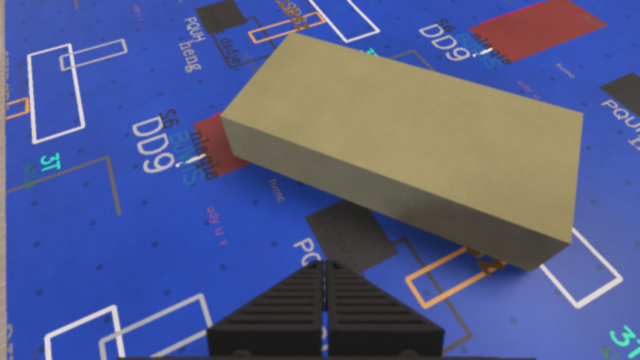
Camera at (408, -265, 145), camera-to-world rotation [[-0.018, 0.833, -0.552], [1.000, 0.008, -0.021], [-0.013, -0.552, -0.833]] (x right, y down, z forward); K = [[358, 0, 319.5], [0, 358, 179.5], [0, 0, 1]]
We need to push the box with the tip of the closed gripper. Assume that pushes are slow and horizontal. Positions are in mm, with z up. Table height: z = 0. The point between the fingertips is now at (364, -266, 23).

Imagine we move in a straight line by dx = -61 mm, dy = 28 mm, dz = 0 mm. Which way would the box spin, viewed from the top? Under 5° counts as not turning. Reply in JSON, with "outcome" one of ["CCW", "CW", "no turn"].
{"outcome": "no turn"}

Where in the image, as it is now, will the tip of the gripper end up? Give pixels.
(389, 134)

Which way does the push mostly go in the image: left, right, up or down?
up

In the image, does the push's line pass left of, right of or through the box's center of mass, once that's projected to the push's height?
Through it
